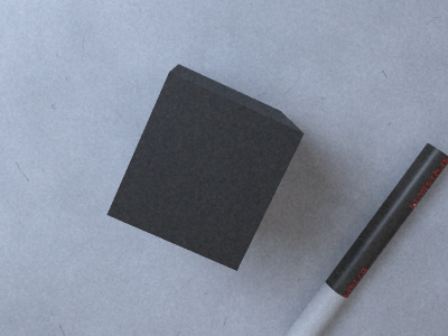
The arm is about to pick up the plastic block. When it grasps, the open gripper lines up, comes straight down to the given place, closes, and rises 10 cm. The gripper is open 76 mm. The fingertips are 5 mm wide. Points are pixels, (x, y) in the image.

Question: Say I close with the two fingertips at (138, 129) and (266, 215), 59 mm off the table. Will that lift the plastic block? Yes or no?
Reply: Yes
